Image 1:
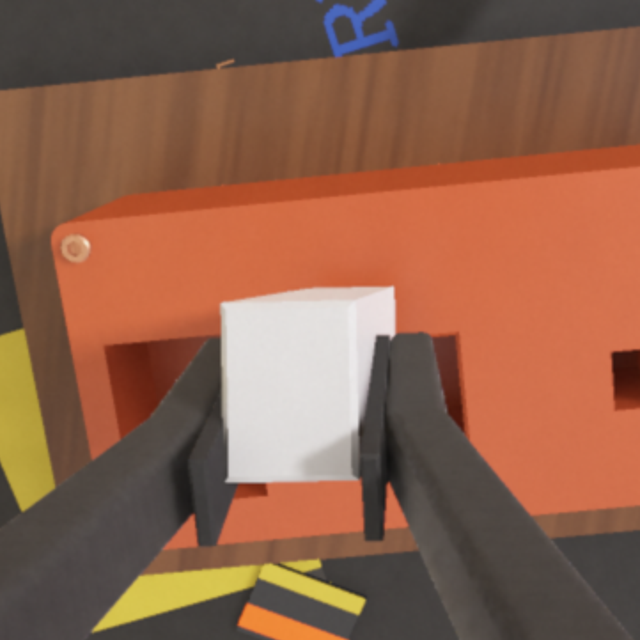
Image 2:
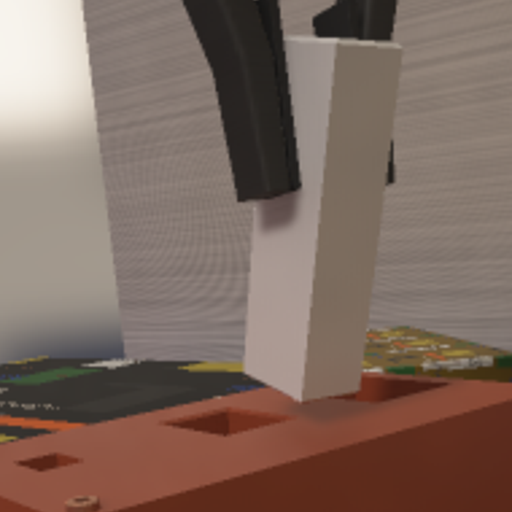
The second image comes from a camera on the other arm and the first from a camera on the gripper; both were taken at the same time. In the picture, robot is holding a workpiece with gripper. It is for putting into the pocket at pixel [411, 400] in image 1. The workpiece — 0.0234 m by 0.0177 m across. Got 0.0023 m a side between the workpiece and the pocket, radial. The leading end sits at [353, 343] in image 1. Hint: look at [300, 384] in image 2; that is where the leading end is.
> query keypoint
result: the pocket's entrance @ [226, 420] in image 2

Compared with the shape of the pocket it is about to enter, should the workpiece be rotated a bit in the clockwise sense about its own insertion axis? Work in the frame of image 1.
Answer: No

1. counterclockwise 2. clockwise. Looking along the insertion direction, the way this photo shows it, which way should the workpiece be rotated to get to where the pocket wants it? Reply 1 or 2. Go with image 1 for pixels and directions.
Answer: 1

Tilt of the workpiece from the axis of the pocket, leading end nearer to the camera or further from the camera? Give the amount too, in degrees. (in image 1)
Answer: further, 12.6°

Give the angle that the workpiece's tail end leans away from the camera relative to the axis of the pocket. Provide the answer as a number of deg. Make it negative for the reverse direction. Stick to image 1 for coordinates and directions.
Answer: -12.6

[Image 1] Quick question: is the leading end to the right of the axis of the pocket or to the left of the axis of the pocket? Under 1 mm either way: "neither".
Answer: left

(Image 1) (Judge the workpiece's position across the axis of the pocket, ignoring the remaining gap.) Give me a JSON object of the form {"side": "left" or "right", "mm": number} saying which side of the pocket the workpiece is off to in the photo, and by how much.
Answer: {"side": "left", "mm": 15}

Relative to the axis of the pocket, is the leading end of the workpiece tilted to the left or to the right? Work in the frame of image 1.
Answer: right

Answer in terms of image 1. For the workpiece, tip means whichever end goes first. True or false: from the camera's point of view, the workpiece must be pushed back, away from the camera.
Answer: True
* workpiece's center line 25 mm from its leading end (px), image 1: [337, 354]
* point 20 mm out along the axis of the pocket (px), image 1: [409, 437]
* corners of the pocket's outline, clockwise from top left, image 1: [354, 345], [455, 336], [467, 454], [369, 463]
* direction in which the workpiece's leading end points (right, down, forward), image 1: [0.02, 0.02, 1.00]
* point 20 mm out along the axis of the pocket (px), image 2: [219, 341]
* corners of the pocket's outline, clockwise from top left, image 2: [160, 423], [227, 407], [295, 417], [225, 434]
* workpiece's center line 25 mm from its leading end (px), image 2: [309, 281]
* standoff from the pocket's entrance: 9 mm
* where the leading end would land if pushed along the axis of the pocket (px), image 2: [302, 419]
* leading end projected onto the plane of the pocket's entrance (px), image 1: [356, 331]
